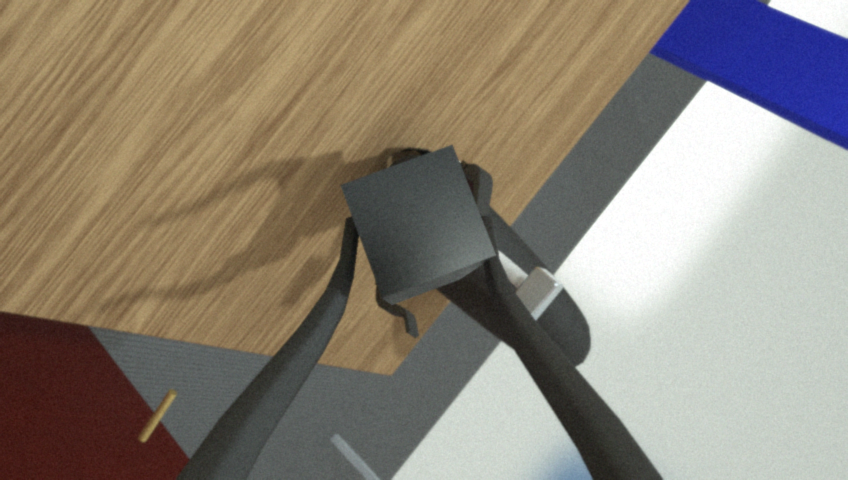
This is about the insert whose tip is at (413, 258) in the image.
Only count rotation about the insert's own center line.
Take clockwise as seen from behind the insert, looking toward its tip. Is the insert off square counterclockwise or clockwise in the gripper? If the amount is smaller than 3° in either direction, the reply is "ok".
counterclockwise
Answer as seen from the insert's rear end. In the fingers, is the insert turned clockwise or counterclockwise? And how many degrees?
counterclockwise, 21°
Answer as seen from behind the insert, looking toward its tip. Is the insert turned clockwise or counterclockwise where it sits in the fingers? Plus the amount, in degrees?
counterclockwise, 21°
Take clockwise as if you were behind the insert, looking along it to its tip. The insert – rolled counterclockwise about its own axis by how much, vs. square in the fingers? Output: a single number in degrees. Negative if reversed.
21
